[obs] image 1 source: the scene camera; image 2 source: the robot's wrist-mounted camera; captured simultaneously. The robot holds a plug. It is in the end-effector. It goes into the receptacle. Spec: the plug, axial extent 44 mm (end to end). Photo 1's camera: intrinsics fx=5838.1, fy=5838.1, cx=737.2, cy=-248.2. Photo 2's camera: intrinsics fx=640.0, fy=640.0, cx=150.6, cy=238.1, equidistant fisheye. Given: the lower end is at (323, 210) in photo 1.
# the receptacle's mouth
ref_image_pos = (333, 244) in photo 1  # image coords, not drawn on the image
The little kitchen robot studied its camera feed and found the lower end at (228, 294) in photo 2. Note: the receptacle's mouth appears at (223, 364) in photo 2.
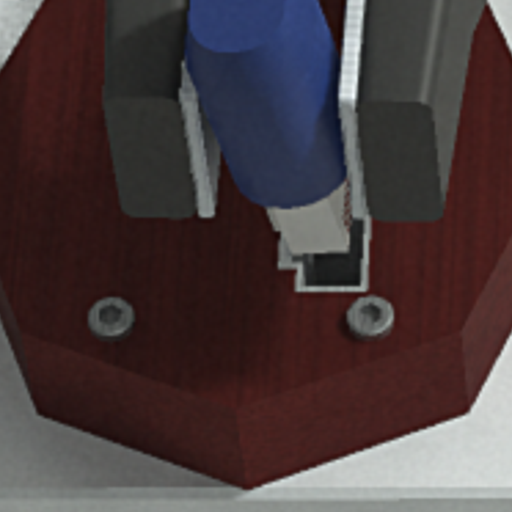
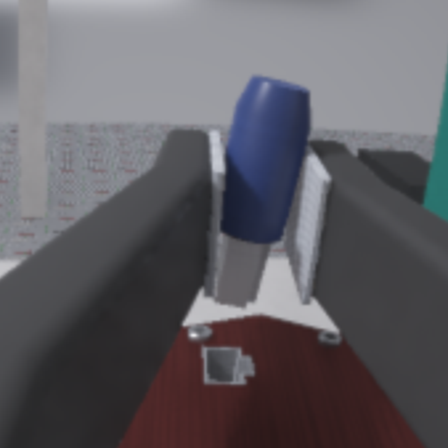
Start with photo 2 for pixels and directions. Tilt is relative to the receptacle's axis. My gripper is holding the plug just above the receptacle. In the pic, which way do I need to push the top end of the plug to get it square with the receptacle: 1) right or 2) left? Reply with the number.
2
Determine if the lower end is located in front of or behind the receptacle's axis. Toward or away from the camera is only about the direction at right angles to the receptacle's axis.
Behind
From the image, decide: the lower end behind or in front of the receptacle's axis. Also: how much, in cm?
0.50 cm behind
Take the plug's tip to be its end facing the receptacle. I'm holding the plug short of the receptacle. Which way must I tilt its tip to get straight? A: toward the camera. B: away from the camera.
B
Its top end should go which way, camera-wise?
Toward the camera.
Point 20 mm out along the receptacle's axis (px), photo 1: (321, 146)
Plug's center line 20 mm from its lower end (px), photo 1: (286, 118)
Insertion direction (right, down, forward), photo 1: [0.02, 0.63, 0.78]
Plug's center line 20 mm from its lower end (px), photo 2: (251, 203)
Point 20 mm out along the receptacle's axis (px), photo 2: (233, 281)
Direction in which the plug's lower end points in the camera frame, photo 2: [-0.19, 0.92, 0.35]
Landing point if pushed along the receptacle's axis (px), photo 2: (221, 351)
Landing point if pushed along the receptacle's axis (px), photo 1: (332, 280)
